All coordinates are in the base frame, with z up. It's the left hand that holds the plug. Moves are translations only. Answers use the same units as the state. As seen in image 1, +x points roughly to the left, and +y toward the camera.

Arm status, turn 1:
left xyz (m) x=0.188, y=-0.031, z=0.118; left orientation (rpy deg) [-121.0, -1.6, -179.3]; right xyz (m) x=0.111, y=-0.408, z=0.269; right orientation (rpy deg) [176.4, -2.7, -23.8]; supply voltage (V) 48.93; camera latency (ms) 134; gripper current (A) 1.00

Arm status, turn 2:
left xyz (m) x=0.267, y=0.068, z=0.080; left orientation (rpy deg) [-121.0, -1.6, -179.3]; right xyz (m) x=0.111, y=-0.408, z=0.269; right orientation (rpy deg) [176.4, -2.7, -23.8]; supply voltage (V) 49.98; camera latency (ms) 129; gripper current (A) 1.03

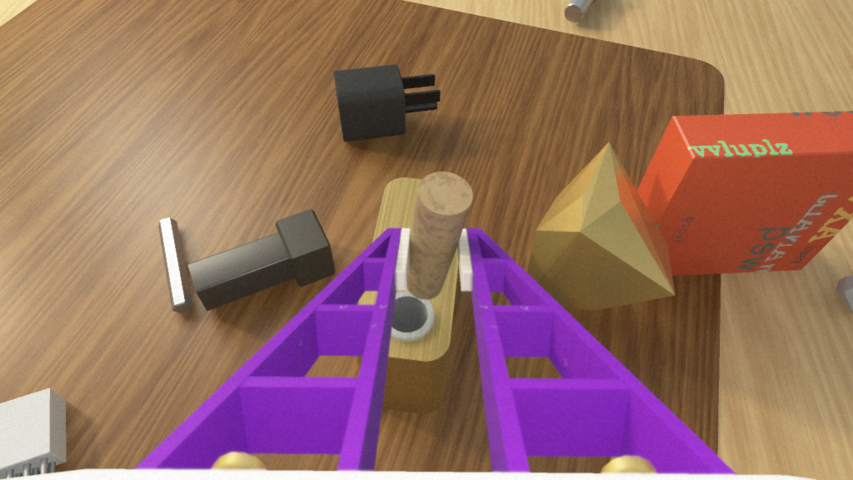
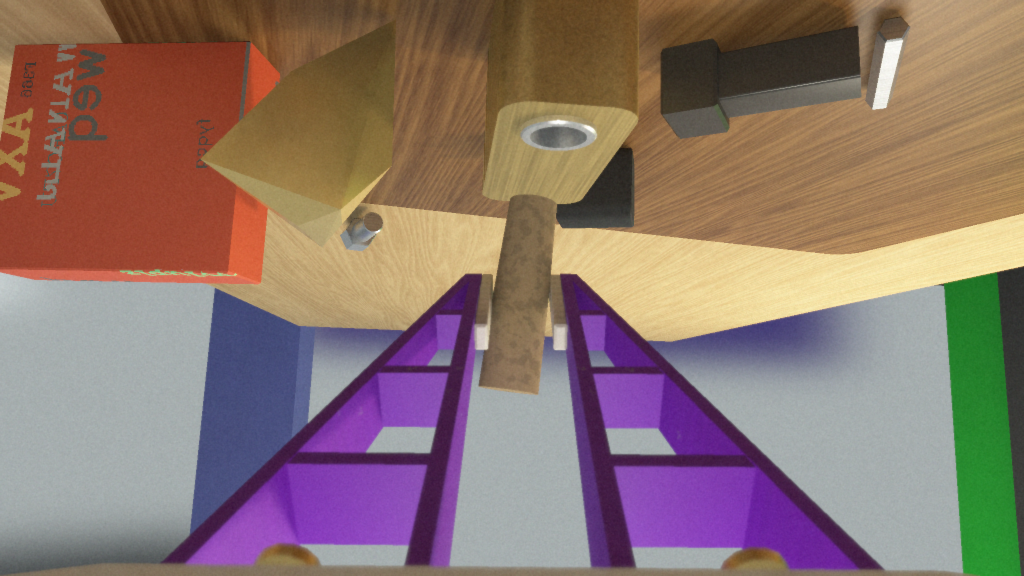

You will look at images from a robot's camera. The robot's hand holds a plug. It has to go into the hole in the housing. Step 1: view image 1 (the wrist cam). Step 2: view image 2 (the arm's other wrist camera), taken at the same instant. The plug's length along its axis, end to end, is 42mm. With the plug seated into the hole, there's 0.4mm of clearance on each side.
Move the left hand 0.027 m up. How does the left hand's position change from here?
x=0.000, y=0.000, z=0.027
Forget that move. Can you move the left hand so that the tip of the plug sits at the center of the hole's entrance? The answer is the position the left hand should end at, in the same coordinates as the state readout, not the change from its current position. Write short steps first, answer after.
Now at x=0.267, y=0.068, z=0.080
Move by x=0.005, y=0.002, z=-0.015
x: 0.267 + 0.005 = 0.272
y: 0.068 + 0.002 = 0.070
z: 0.080 - 0.015 = 0.065
Answer: x=0.272, y=0.070, z=0.065
